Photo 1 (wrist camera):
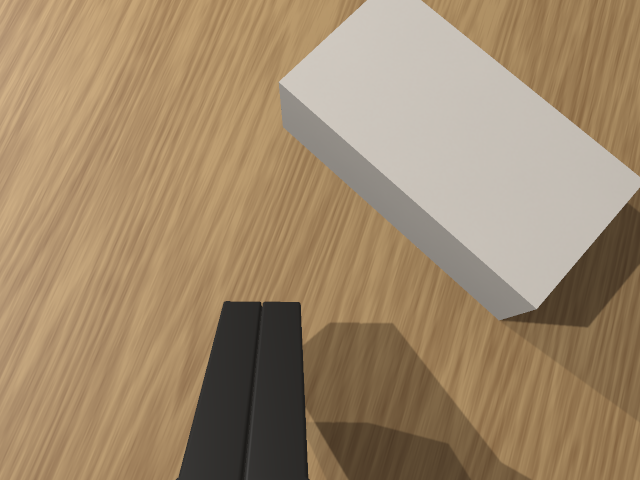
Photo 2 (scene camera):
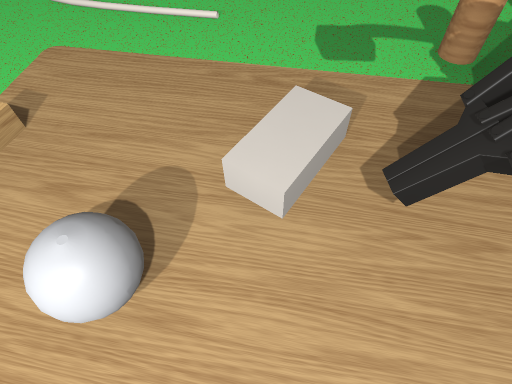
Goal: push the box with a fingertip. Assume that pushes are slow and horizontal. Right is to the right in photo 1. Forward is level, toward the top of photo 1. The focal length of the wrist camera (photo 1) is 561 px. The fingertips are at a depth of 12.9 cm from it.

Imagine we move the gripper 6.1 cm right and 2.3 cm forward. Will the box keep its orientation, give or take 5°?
No
